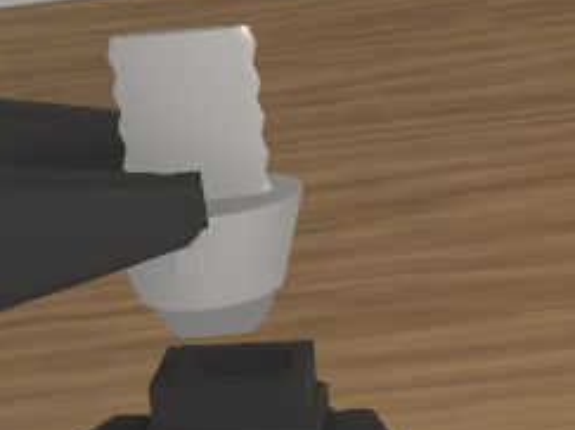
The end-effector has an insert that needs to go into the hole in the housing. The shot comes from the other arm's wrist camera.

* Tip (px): (218, 328)
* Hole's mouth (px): (234, 363)
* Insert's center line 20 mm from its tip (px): (201, 197)
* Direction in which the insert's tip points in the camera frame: [0.08, 0.98, 0.19]
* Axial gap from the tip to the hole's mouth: 7.1 mm
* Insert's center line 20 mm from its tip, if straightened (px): (205, 199)
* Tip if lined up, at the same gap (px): (229, 320)
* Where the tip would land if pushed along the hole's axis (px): (222, 372)
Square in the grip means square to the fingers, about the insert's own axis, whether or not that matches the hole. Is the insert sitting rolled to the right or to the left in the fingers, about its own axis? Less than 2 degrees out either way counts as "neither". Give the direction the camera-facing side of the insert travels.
neither
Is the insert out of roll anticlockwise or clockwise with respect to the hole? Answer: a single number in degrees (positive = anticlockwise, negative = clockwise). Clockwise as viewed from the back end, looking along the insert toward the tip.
0.7
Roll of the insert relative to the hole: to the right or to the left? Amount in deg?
0.7 degrees right
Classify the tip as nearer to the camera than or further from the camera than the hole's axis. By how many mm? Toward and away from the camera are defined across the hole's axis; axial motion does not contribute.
2.3 mm nearer
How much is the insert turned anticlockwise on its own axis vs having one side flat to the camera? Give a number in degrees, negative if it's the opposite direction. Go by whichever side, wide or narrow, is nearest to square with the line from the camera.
-13.0
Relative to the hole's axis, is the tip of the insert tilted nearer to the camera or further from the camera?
Nearer
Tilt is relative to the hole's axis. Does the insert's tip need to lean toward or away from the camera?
It needs to lean away from the camera.
